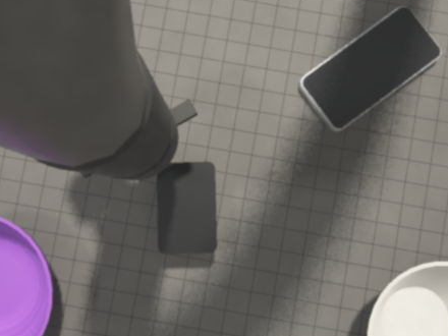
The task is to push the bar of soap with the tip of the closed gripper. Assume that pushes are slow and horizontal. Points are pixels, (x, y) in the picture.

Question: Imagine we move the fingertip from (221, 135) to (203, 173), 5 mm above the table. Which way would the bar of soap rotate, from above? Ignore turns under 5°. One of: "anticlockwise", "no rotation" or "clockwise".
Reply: no rotation
